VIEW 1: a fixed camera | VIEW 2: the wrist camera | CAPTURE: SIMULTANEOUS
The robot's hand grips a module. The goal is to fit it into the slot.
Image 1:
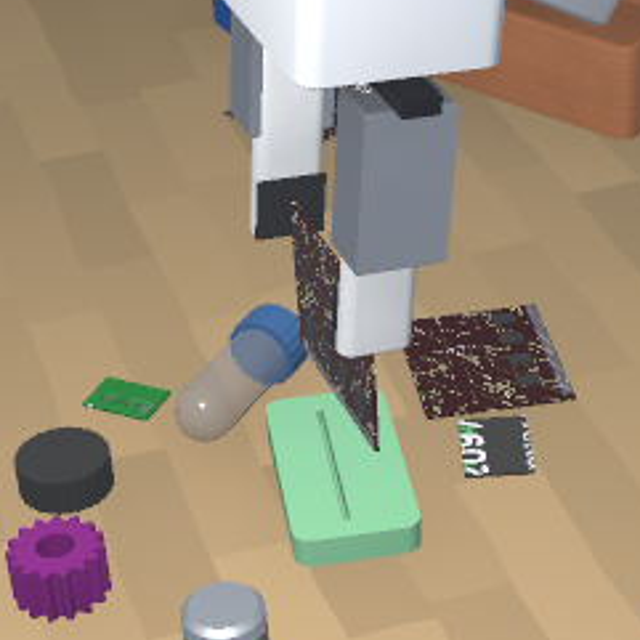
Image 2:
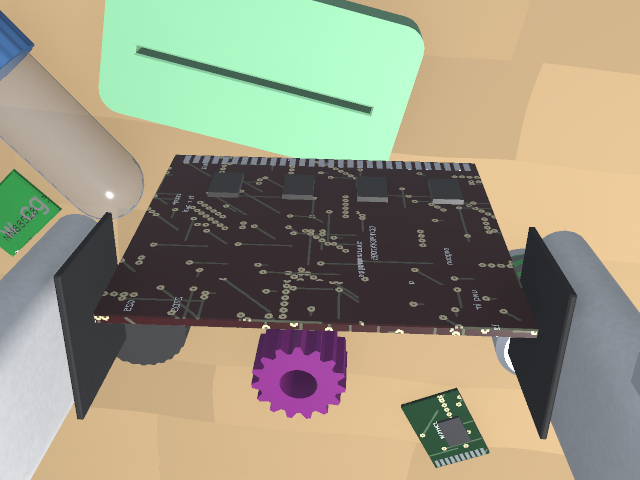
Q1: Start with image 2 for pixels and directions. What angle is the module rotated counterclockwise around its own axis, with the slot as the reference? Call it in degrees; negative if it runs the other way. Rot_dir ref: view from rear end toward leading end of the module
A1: 13.1
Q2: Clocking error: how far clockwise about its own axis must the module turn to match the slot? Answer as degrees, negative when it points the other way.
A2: 13.1
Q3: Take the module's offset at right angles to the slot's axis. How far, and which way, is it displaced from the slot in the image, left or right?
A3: 20.8 mm right
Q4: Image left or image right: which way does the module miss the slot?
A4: Image right
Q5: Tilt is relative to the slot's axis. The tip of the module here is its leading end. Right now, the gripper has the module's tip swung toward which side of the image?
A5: Left
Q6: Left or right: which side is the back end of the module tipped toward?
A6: Right
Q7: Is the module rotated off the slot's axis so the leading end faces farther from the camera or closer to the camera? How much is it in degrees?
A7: Closer, 0.3°
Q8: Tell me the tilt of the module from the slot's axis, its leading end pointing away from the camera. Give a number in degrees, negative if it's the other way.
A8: -0.3
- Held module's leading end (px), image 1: (338, 396)
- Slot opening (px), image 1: (332, 461)
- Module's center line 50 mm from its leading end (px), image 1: (329, 263)
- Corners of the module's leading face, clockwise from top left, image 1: (302, 346), (306, 345), (378, 449), (373, 450)
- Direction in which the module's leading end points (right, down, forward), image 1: [0.03, 0.79, 0.61]
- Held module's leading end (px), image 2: (324, 162)
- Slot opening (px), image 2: (254, 80)
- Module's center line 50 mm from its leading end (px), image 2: (315, 306)
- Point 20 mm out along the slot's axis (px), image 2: (242, 106)
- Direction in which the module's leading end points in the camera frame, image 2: [0.04, -0.52, 0.85]
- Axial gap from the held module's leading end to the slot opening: 41.2 mm
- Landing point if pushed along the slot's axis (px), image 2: (332, 97)
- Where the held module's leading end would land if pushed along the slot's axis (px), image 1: (345, 498)
